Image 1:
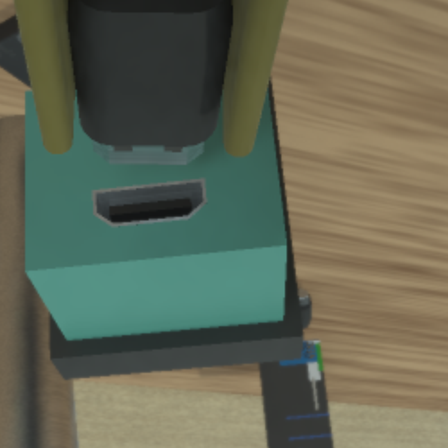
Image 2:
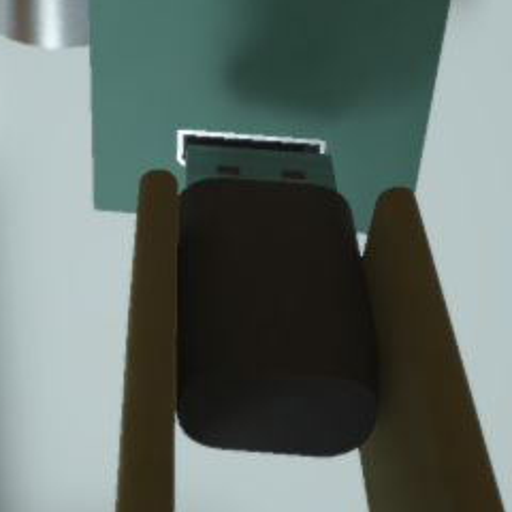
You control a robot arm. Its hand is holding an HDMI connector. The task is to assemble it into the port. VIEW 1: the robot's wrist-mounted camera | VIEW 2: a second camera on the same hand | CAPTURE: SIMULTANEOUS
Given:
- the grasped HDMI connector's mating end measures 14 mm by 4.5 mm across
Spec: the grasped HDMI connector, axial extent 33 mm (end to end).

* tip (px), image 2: (255, 167)
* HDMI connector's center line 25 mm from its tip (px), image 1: (149, 29)
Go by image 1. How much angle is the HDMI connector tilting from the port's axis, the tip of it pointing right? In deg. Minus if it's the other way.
-7
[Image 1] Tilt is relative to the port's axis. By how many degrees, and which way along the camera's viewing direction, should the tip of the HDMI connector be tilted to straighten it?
4° toward the camera
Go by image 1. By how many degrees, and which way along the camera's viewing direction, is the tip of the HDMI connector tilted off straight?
4° away from the camera
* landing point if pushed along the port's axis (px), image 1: (154, 179)
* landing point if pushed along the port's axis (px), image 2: (260, 130)
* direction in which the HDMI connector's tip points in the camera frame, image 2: [0.07, -0.63, 0.77]
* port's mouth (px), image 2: (249, 159)
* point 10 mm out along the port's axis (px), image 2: (241, 209)
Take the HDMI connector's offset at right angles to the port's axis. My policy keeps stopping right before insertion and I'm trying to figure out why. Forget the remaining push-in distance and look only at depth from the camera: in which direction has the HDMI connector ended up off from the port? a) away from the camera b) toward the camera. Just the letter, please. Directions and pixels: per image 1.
a
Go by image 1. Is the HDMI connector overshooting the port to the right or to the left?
right
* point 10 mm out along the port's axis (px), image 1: (139, 165)
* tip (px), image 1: (148, 149)
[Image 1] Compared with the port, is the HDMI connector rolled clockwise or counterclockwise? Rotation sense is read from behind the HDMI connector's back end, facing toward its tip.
clockwise
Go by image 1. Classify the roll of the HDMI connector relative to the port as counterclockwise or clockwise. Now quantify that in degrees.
clockwise, 4°
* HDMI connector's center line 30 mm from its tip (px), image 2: (274, 382)
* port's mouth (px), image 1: (149, 203)
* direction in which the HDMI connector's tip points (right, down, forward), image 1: [0.00, 0.33, 0.94]
